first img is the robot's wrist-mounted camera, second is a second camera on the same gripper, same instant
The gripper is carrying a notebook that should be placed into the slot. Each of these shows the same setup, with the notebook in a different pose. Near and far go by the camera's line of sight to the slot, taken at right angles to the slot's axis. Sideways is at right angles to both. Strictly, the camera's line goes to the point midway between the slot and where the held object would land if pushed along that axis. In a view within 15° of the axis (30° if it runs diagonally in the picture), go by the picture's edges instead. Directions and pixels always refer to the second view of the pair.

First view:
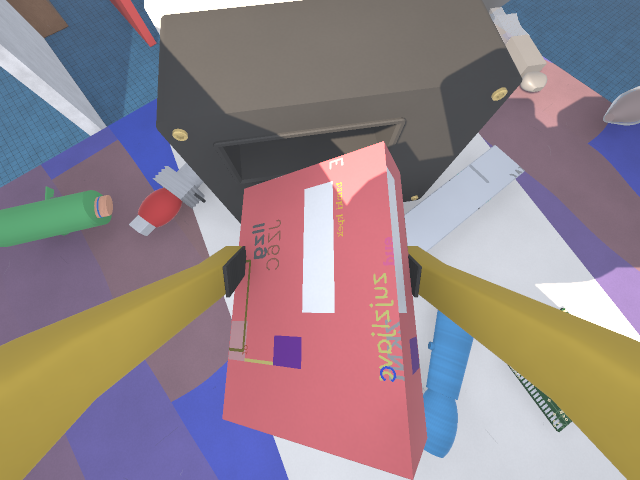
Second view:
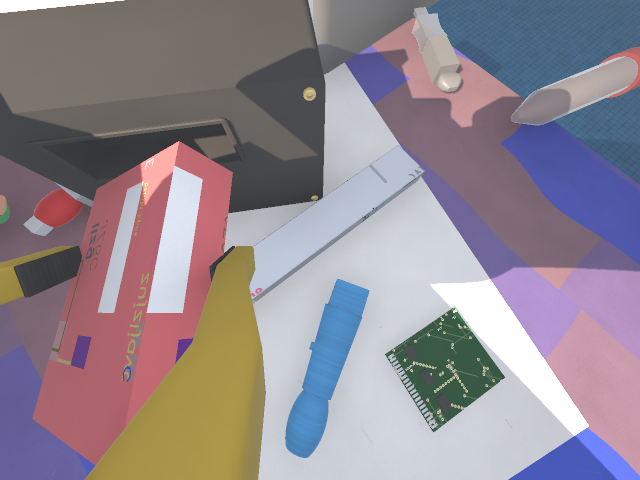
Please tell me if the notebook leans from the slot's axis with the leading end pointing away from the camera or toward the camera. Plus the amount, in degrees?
toward, 5°
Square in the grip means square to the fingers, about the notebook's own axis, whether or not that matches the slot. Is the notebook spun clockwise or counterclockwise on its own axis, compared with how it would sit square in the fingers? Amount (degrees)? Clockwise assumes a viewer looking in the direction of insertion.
counterclockwise, 31°
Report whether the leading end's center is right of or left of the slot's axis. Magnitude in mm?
right, 2.8 mm
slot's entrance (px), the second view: (153, 156)
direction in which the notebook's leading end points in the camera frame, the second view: [0.00, -0.96, 0.28]

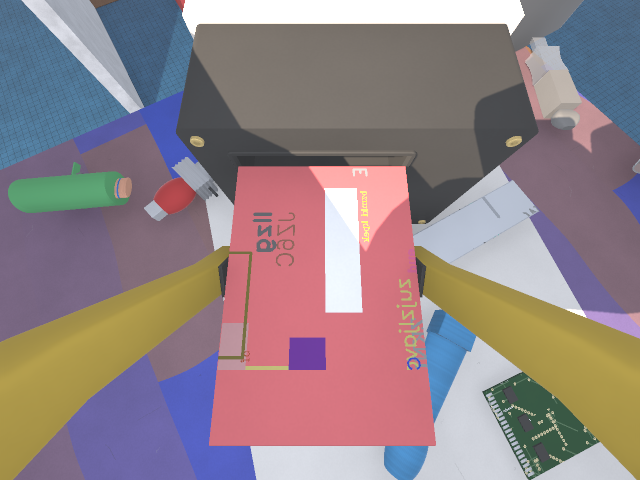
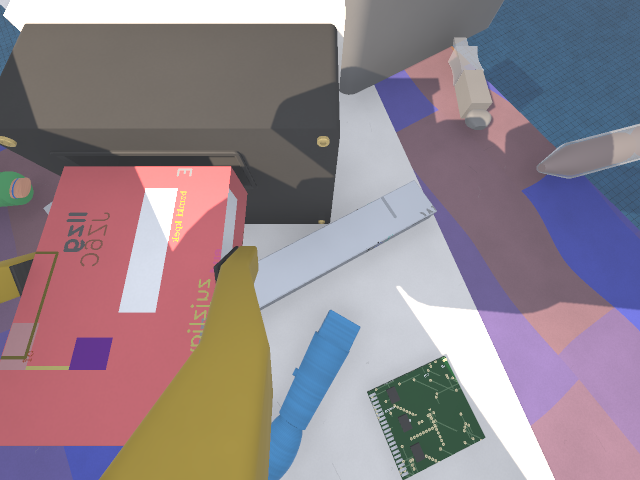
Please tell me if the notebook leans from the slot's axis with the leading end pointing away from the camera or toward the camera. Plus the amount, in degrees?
0°
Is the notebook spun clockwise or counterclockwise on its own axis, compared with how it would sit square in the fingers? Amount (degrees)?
0°
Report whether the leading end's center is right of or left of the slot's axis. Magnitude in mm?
0.0 mm
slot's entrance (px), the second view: (166, 174)
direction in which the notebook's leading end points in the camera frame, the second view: [0.00, -0.96, 0.28]
